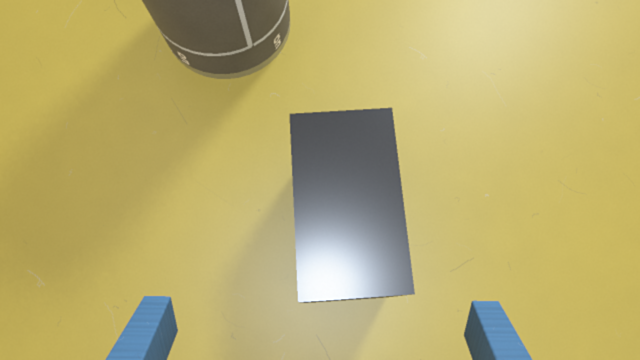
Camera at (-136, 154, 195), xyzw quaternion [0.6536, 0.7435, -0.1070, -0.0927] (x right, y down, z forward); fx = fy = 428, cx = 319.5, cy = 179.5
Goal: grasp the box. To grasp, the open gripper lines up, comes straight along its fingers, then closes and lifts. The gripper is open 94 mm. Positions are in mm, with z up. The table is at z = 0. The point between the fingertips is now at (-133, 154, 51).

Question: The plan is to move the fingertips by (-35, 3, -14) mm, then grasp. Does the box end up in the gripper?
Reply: Yes

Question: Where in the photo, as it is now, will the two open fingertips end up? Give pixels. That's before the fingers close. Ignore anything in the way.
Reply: (215, 217) and (466, 220)

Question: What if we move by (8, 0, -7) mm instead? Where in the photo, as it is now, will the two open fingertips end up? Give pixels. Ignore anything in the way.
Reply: (175, 340) and (459, 344)

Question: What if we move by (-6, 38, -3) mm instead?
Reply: (294, 312) and (582, 316)
